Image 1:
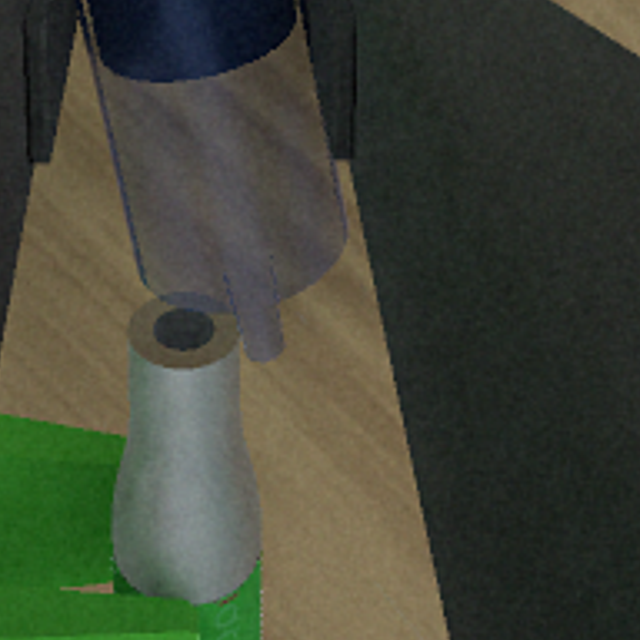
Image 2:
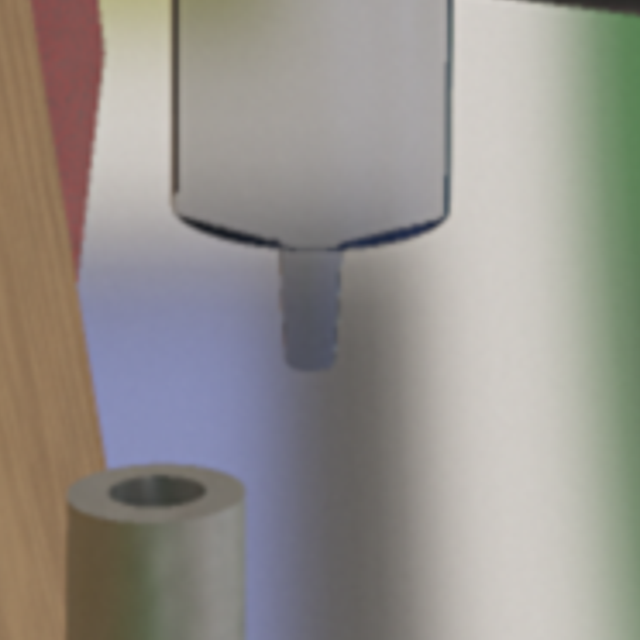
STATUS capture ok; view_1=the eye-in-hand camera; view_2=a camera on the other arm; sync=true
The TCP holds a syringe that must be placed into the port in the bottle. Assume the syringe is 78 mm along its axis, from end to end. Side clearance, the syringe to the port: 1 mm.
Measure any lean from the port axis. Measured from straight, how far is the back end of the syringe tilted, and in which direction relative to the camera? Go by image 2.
11°, toward the camera
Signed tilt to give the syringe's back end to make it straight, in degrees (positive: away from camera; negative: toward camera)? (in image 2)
+11°
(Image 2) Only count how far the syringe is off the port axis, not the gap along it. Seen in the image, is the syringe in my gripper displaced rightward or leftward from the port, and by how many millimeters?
Rightward, 11.9 mm
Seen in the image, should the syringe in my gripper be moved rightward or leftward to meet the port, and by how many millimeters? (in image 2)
Leftward, 11.9 mm
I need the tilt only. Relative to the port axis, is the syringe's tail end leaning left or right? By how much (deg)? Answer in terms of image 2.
0°
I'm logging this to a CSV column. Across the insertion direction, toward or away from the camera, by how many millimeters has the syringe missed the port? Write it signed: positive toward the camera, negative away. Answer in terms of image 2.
-9.4
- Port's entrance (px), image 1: (183, 328)
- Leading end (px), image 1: (265, 348)
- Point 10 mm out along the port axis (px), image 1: (182, 253)
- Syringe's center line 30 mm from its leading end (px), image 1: (211, 96)
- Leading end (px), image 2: (309, 360)
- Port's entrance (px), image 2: (156, 491)
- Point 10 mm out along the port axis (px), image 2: (158, 353)
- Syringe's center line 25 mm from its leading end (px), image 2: (311, 60)
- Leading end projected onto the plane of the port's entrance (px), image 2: (309, 451)
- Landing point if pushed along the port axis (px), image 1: (265, 406)
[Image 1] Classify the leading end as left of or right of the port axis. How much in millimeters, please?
Right, 9.1 mm
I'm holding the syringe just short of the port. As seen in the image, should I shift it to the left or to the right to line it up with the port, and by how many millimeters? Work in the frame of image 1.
To the left, 9.1 mm
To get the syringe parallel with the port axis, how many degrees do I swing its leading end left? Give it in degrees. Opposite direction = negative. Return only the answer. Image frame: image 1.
11
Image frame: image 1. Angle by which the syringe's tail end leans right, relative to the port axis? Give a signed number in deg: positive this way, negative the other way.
-11
